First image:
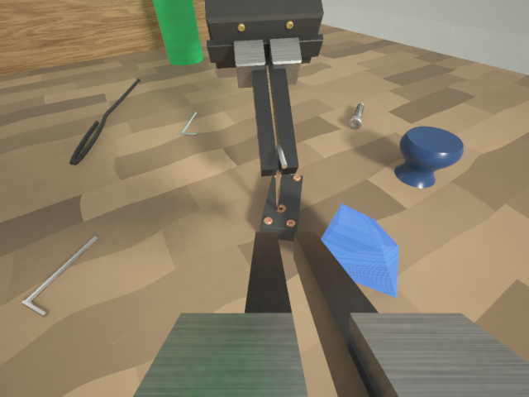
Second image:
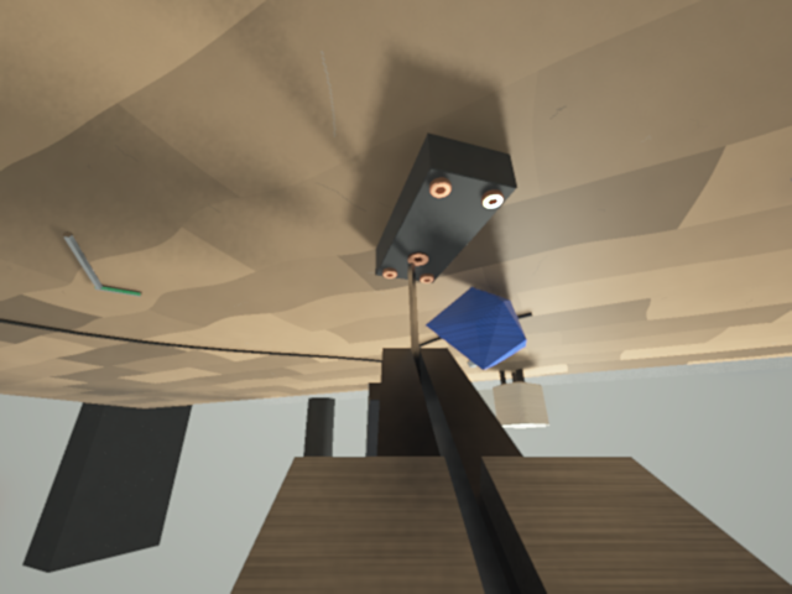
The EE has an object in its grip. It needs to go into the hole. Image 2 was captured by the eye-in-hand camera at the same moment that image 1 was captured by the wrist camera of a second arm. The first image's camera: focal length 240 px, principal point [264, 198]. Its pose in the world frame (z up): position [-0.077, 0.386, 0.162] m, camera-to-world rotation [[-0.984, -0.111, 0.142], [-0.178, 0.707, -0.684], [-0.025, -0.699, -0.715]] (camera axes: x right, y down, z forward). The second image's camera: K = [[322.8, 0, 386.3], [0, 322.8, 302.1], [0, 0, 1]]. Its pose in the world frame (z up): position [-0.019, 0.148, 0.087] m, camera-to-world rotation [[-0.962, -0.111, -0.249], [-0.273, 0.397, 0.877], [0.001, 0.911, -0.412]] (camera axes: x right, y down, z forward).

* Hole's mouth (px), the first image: [280, 208]
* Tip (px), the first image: [277, 208]
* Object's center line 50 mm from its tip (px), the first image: [278, 157]
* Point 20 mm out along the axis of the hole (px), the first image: [281, 190]
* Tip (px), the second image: [411, 264]
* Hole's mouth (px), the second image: [418, 260]
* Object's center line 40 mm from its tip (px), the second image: [415, 357]
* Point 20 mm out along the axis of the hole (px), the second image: [420, 303]
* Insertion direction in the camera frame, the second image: [0.00, -0.91, 0.41]
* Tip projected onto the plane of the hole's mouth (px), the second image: [411, 261]
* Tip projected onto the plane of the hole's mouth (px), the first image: [277, 209]
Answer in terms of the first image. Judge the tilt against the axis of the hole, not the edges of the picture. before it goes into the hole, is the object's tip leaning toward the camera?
yes
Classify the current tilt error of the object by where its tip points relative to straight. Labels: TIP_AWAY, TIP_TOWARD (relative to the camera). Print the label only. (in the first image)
TIP_TOWARD
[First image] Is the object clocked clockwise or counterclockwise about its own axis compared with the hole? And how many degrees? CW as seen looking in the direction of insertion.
Can't tell exactly from this view: probably between 35.0 degrees clockwise and 24.0 degrees counterclockwise. A closer look or another angle would help.
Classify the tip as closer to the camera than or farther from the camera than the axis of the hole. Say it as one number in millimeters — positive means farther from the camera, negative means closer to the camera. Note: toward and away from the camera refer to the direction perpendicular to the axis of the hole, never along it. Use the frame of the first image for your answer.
-2
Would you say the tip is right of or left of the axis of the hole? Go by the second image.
Left
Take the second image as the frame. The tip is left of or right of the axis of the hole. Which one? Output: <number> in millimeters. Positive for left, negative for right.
+3
